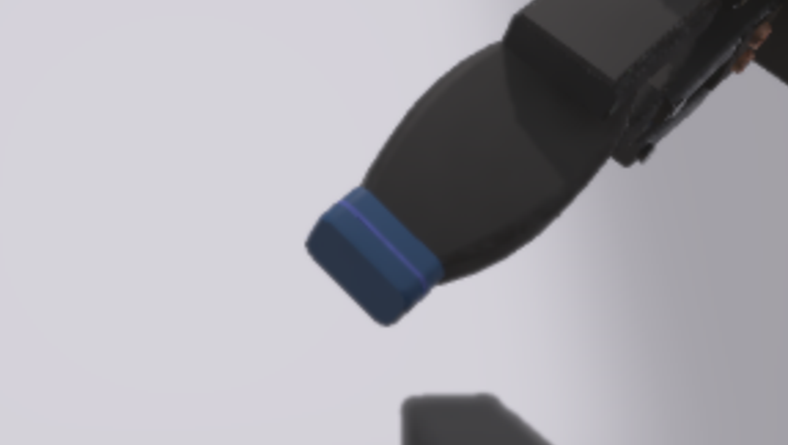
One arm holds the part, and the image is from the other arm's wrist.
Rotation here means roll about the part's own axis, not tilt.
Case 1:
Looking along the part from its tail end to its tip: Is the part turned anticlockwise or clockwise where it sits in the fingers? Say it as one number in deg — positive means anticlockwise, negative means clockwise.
8.5
